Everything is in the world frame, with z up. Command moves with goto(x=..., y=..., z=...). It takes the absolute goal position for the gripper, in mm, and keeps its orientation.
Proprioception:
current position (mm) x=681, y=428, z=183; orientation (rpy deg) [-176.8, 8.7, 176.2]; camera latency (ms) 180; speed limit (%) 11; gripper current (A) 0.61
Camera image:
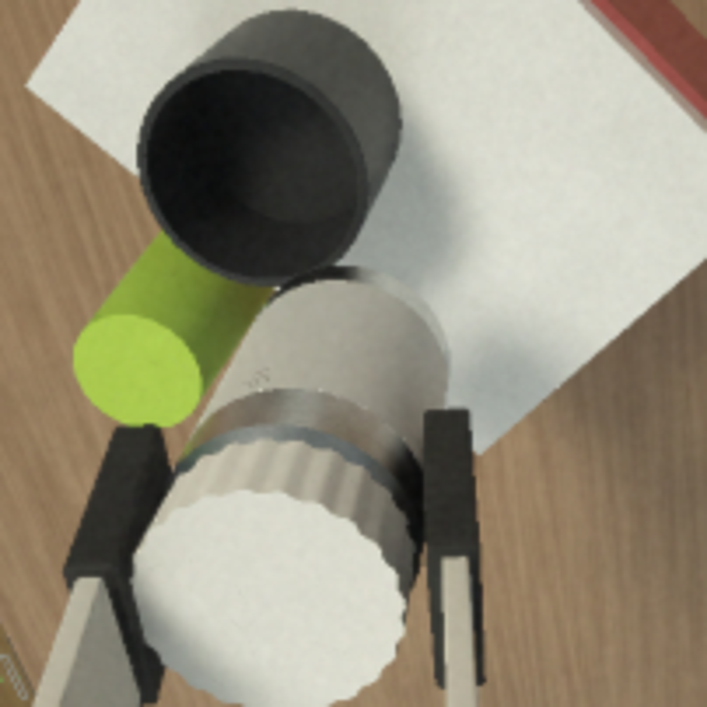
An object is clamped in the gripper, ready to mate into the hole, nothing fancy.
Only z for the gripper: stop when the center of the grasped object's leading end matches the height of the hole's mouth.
goto(x=681, y=428, z=167)

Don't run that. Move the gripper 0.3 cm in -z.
goto(x=681, y=428, z=180)
